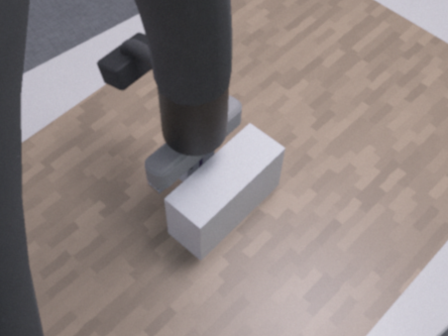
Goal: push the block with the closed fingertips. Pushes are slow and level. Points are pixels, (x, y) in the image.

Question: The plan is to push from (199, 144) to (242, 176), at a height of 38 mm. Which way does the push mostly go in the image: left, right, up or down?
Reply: right

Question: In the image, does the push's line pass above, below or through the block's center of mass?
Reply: Above it

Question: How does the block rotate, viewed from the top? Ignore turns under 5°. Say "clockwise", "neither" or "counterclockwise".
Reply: clockwise
